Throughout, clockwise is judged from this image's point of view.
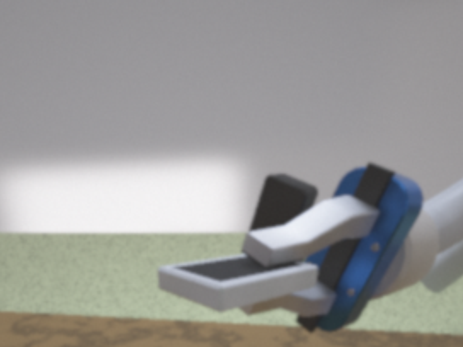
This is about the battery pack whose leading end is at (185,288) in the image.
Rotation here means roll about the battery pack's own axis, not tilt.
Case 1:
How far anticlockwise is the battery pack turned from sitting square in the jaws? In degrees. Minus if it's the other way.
18.9
